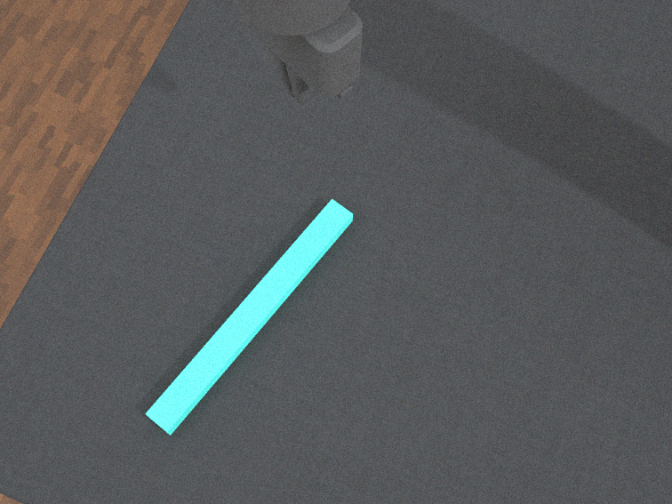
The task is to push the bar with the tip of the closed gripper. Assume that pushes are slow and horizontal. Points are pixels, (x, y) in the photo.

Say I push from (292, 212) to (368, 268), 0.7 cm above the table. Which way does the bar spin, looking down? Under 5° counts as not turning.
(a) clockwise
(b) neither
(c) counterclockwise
a
